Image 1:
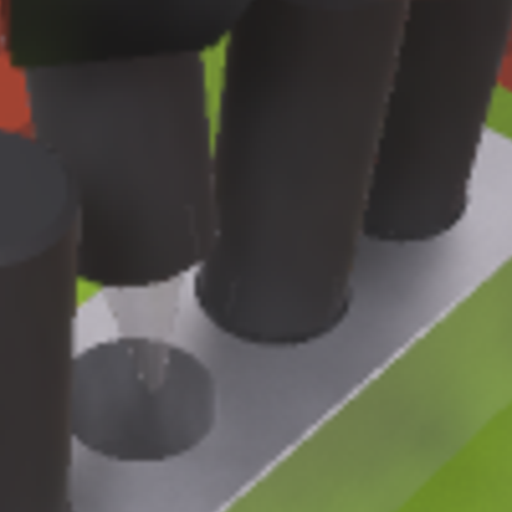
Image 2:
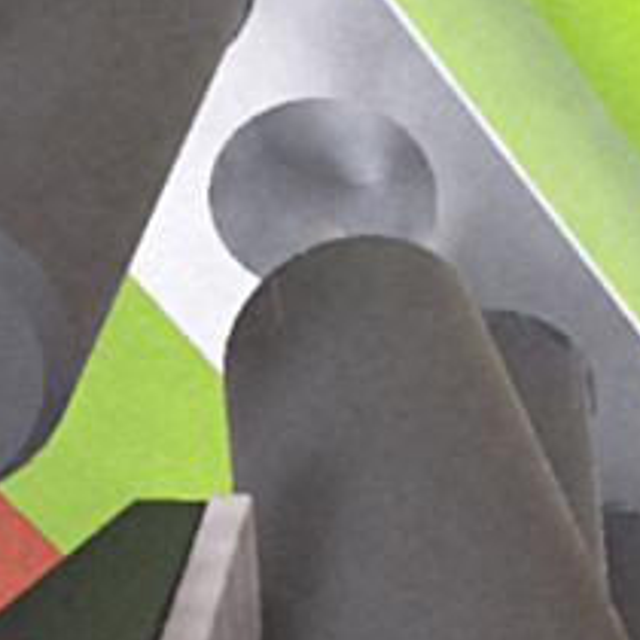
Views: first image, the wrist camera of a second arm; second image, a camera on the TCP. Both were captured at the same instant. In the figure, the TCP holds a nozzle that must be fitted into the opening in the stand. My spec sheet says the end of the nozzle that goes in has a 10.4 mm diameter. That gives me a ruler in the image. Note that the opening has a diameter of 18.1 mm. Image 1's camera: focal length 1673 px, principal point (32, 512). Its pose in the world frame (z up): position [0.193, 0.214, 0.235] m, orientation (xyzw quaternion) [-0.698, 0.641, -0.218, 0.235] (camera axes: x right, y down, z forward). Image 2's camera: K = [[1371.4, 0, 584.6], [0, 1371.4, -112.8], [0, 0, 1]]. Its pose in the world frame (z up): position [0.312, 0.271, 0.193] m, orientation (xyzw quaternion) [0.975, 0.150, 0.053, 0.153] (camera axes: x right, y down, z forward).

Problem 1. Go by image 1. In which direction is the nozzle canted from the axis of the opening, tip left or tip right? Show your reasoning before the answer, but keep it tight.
Tip at (154, 385)
30 mm back along its center line: (122, 139)
If it were straight, that would be at (173, 174)
The difference has a component of 54.5 px left
At about 10.4 px/mm, that's 54.5 / 10.4 = 5.2 mm
Its back end leans asin(5.2 / 30) = 10° that way, so its tip points right
So: right

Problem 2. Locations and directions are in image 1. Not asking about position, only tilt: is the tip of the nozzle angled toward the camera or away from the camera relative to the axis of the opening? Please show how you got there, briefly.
Tip at (154, 385)
30 mm back along its center line: (122, 139)
If it were straight, that would be at (173, 174)
The difference has a component of 40.0 px away from the camera
At about 6.91 px/mm, that's 40.0 / 6.91 = 5.8 mm
Its back end leans asin(5.8 / 30) = 11° that way, so its tip points toward the camera
So: toward

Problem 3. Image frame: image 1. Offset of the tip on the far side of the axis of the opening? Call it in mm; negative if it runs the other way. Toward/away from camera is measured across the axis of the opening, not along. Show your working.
Image 1: tip at (154, 385), opening at (137, 398)
Image 2: tip at (321, 231), opening at (323, 199)
Let g be the gap along the axis, d the offset away from image 1's camera, and s the offset to the right in image 1
s ≈ 1.7 mm
In image 1 it looks 1.5 mm out along the axis: 0.66 g + 0.75 d - 0.01 s = 1.5
In image 2 it looks 0.5 mm across the axis (right is positive): 1.0 d - 0.08 s = 0.5
Solving: g = 1.6 mm, d = 0.6 mm
So: 0.6

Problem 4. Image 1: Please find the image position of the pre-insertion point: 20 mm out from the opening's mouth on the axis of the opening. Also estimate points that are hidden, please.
(148, 266)

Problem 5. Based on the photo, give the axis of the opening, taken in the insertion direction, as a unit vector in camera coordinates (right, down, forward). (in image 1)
[0.00, 0.61, 0.79]

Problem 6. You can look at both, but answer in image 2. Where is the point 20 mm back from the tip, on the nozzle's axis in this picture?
(357, 365)

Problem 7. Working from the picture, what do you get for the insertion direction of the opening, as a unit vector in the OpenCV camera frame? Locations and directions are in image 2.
[-0.06, -0.31, 0.95]

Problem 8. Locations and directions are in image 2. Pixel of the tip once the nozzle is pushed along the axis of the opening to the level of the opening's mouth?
(324, 220)

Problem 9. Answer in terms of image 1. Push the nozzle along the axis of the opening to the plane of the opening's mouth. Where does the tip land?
(153, 395)

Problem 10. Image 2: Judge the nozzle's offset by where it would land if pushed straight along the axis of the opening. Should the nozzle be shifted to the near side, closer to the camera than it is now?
Yes
